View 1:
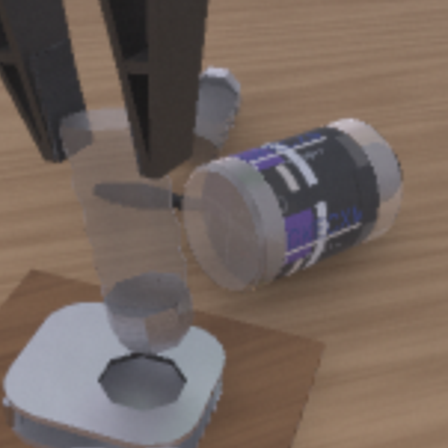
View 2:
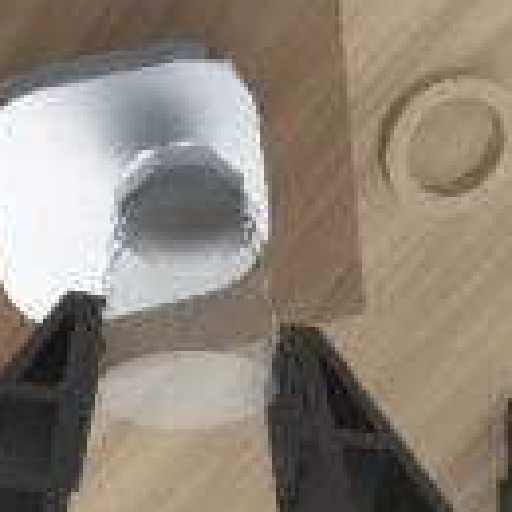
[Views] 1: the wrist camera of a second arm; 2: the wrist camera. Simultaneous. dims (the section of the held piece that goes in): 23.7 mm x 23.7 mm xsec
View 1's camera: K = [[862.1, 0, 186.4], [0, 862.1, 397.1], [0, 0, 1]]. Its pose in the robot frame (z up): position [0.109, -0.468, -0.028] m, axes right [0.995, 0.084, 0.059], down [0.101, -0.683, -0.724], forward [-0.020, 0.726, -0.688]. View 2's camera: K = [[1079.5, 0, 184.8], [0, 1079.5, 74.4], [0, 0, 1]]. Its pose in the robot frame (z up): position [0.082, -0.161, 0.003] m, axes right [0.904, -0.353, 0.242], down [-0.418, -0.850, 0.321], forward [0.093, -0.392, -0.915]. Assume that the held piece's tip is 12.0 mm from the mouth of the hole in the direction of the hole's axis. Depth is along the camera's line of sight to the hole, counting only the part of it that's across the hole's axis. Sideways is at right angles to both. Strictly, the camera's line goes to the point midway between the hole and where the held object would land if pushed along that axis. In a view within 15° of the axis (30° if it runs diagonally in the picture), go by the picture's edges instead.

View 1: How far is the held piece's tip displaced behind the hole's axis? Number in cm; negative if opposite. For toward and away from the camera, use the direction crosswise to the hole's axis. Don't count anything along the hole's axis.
0.72
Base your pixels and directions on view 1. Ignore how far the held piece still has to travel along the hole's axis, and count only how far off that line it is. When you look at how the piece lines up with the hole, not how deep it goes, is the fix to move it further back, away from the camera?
No
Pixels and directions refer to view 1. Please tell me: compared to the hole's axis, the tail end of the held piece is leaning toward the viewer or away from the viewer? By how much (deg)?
5.3° away
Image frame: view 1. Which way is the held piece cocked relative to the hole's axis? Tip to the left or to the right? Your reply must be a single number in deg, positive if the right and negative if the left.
12.7
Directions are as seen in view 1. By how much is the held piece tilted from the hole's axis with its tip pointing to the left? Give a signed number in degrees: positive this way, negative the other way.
-12.7
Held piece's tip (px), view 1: (155,335)
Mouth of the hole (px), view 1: (142,380)
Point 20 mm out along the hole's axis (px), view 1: (144,328)
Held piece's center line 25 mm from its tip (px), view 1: (138,262)
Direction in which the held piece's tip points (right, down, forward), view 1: [0.16, 0.77, 0.61]
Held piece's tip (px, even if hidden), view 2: (184,188)
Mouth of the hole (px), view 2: (172,197)
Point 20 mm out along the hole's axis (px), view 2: (195,240)
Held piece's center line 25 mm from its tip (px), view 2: (185,248)
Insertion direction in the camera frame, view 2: [-0.24, -0.32, 0.92]
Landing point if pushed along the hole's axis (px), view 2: (171,164)
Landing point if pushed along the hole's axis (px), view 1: (153,364)
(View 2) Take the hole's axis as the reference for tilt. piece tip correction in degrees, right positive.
-12.7
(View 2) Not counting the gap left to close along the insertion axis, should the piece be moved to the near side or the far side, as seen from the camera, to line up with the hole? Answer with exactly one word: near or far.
far
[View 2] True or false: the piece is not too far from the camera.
True
